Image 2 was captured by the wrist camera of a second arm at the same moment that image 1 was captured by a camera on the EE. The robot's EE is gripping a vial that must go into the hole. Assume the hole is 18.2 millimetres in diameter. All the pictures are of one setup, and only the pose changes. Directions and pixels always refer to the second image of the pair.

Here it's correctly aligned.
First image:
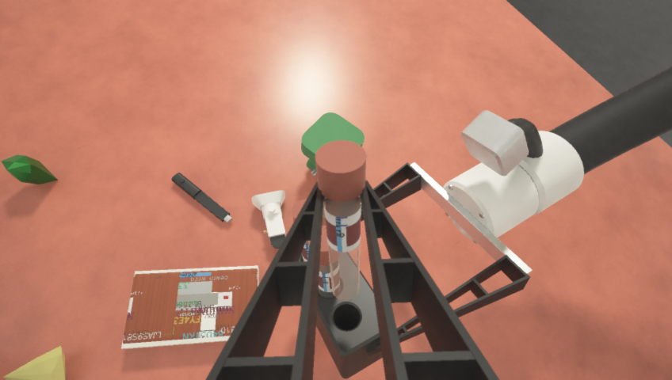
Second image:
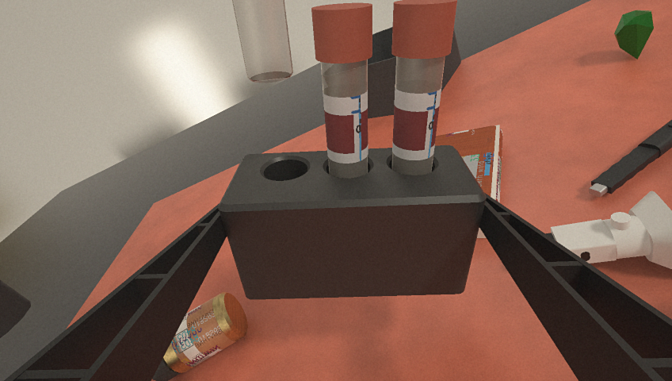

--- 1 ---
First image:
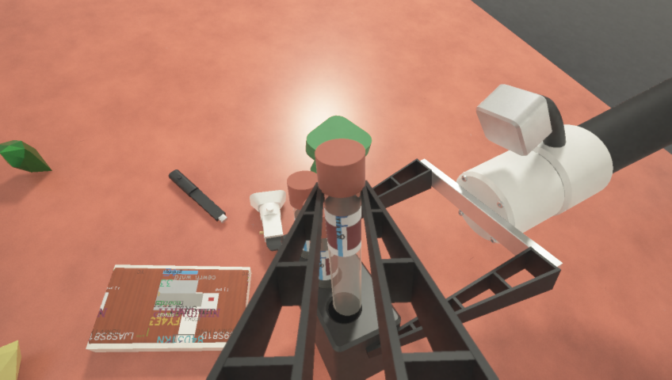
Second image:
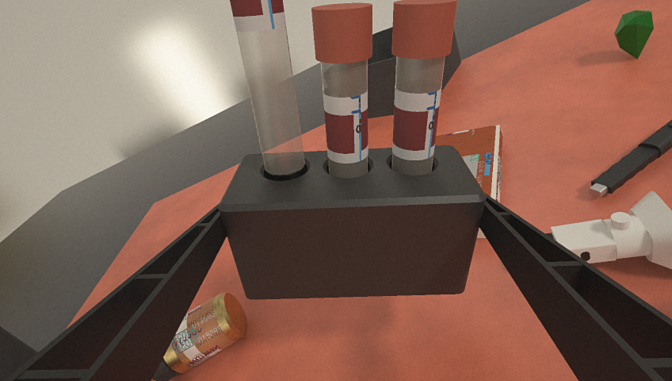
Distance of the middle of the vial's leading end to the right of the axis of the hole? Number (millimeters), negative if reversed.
0.0

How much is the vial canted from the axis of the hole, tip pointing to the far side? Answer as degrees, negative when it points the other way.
-2
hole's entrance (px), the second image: (285, 167)
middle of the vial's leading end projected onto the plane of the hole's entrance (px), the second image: (285, 170)
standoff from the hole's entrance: 1.5 mm

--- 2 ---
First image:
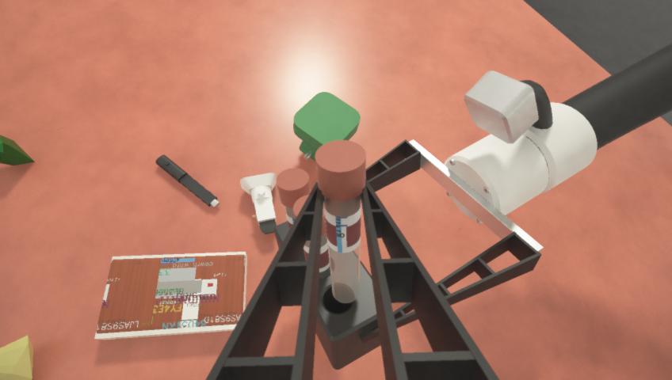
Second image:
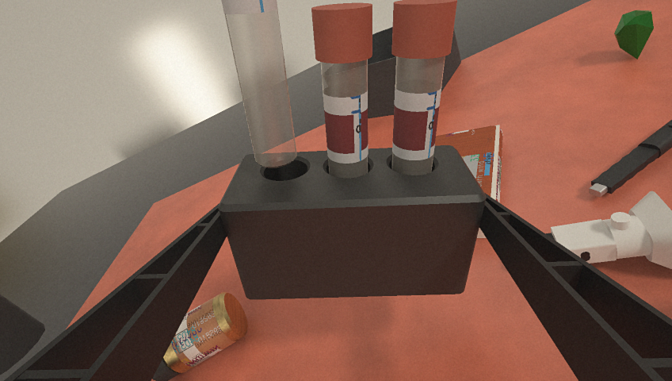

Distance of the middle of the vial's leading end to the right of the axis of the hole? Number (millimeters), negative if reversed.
-2.8

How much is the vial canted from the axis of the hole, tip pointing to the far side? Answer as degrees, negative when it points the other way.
0
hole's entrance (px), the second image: (285, 167)
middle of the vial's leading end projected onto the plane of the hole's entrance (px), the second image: (279, 173)
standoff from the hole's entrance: 6.8 mm

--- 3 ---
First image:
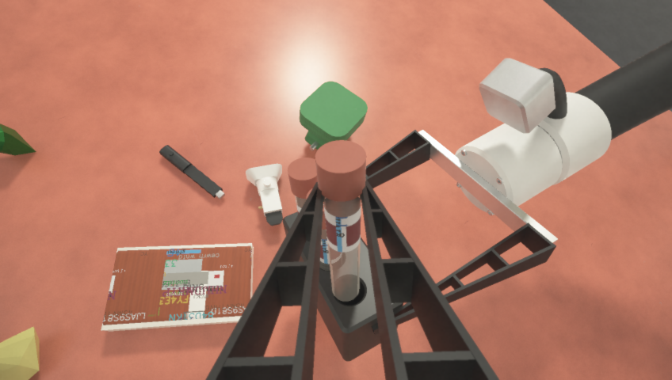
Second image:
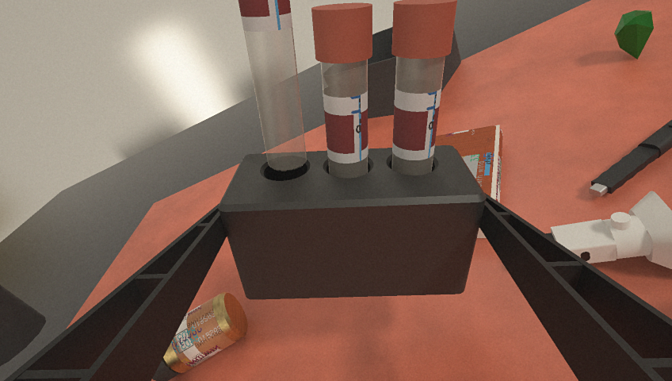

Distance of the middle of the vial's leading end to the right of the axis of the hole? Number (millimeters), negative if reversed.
1.3
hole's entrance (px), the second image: (285, 167)
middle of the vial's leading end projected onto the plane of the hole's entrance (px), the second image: (288, 164)
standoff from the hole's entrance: 1.1 mm

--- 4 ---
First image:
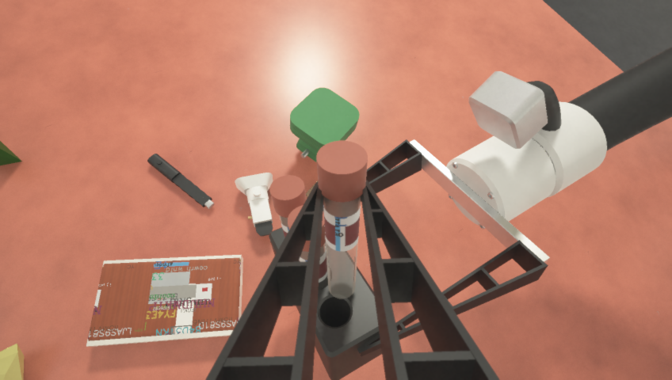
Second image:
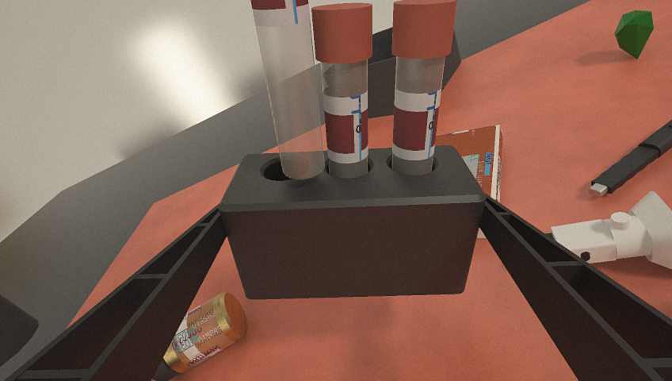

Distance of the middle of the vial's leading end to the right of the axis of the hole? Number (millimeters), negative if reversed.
7.2

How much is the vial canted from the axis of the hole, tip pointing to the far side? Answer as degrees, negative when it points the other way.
1
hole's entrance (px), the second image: (285, 167)
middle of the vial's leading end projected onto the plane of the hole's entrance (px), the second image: (305, 178)
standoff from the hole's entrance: 4.1 mm
